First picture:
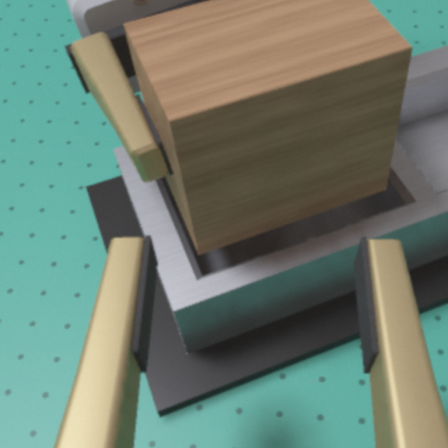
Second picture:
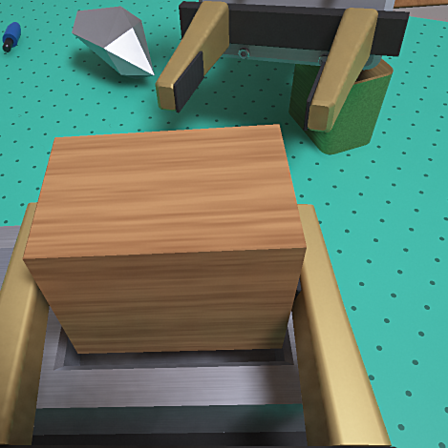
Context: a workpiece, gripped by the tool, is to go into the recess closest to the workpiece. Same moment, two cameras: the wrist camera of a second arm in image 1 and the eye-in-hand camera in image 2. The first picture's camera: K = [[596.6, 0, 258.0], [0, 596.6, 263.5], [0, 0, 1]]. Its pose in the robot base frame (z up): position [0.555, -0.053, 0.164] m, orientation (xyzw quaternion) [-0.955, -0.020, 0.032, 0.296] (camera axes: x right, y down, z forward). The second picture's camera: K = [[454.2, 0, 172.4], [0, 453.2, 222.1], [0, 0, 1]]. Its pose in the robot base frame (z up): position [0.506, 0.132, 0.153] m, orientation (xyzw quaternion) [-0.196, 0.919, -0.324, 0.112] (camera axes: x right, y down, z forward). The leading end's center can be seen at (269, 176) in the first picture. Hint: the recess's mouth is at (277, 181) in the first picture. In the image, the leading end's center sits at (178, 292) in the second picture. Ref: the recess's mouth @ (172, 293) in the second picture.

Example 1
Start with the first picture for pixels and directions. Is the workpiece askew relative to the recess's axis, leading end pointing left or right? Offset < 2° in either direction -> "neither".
neither
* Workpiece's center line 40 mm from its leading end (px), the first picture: (263, 62)
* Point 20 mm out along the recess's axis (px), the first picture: (275, 131)
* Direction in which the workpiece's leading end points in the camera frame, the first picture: [0.05, 0.57, 0.82]
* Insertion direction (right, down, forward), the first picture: [0.05, 0.57, 0.82]
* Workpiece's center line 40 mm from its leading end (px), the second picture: (166, 206)
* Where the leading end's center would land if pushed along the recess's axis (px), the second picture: (178, 295)
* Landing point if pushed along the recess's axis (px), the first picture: (269, 180)
